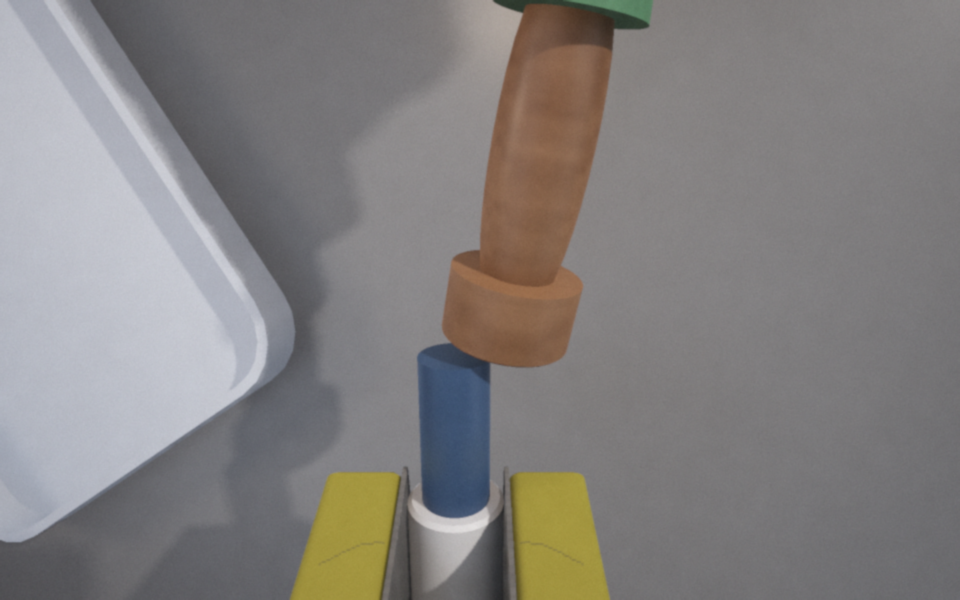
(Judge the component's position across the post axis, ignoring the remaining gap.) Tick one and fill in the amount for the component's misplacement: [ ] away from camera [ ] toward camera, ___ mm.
Away from camera, 1.8 mm

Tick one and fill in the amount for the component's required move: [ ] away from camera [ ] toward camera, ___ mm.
Toward camera, 1.8 mm

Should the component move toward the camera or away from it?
toward

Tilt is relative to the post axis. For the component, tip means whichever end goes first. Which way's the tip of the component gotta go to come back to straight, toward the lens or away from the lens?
Toward

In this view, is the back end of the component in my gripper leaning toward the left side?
No

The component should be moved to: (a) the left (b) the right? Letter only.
a
